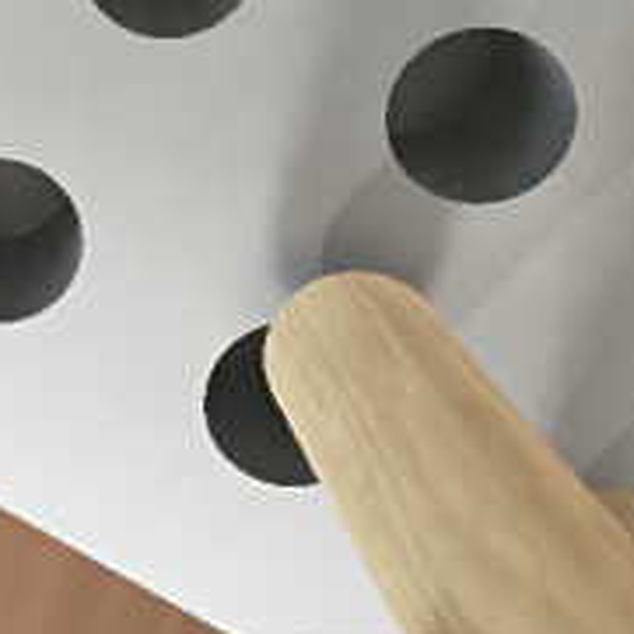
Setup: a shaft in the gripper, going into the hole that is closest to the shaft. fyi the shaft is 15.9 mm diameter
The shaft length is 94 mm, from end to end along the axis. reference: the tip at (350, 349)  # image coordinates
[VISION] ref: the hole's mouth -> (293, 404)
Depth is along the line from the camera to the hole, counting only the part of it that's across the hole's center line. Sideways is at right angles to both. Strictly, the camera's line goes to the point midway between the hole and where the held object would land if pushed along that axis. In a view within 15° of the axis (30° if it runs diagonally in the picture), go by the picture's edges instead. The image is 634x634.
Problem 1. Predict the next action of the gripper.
Move the shaft 7 mm left and 5 mm farther from the camera. Then push it straight in.
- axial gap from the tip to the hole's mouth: 7 mm
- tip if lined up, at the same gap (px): (302, 425)
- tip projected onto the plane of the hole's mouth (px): (339, 330)
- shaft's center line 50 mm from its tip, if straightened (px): (448, 530)
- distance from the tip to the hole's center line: 9 mm
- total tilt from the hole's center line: 2°
